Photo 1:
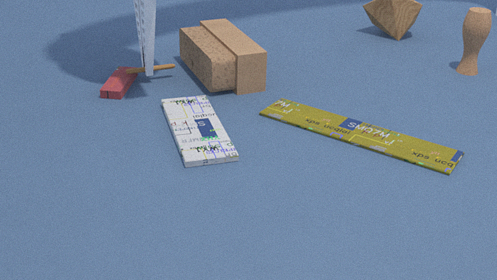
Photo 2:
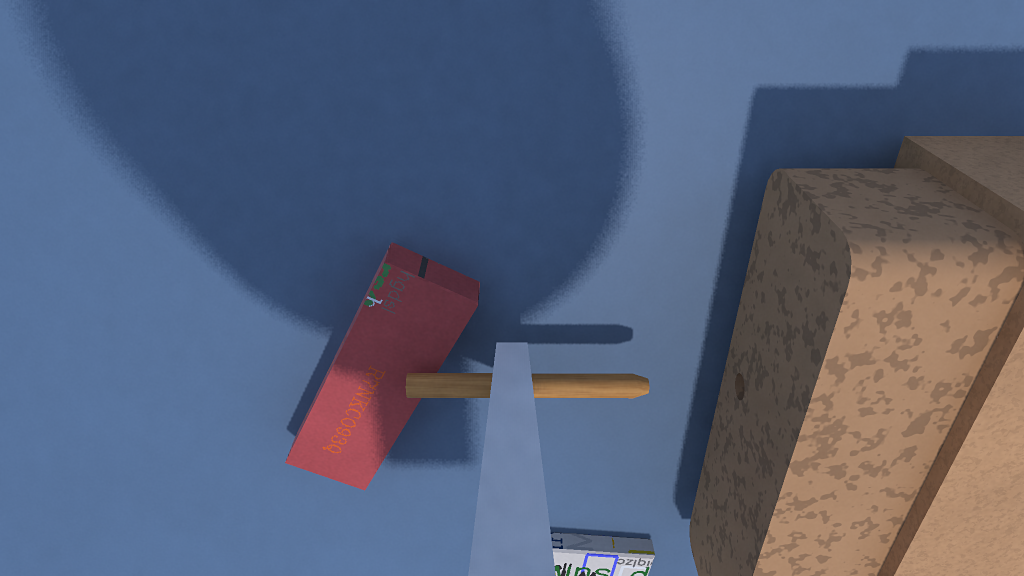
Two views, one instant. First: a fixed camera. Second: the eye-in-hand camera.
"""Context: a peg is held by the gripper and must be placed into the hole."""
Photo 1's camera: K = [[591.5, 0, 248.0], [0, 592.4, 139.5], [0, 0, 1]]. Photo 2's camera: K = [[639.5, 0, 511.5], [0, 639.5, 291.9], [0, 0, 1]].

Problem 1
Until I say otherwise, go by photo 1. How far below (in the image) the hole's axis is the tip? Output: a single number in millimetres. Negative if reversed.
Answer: -0.1
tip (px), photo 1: (174, 65)
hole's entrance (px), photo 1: (192, 63)
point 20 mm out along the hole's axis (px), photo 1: (171, 66)
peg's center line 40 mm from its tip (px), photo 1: (130, 71)
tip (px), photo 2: (647, 385)
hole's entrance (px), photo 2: (739, 386)
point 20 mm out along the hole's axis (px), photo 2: (630, 386)
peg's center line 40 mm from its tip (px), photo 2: (428, 385)
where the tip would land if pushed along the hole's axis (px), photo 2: (739, 385)
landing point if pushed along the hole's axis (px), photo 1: (192, 63)
